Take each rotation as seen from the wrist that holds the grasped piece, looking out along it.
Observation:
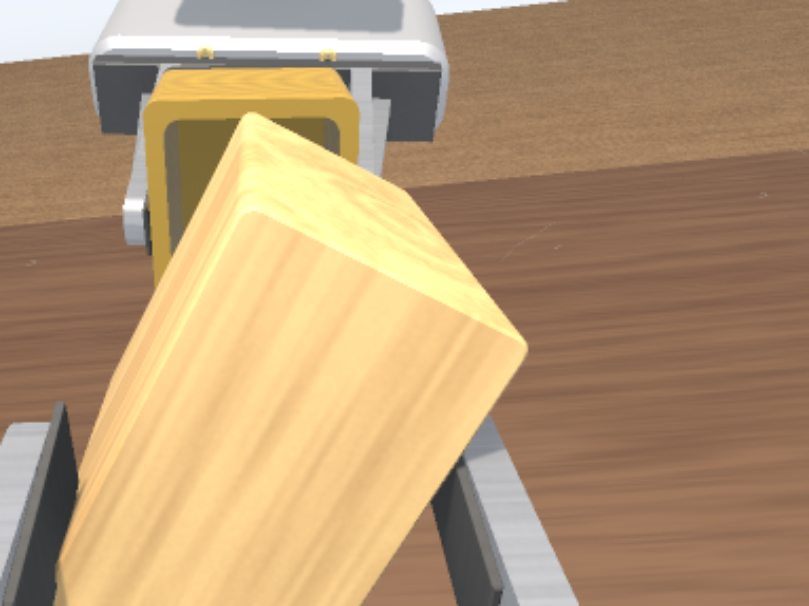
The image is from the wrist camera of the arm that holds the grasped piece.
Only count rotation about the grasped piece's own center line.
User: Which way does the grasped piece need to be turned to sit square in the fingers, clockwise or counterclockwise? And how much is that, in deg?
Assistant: Counterclockwise, 28°

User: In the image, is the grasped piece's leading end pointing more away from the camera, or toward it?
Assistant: Away

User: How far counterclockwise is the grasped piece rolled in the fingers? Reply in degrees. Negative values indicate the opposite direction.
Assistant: -28
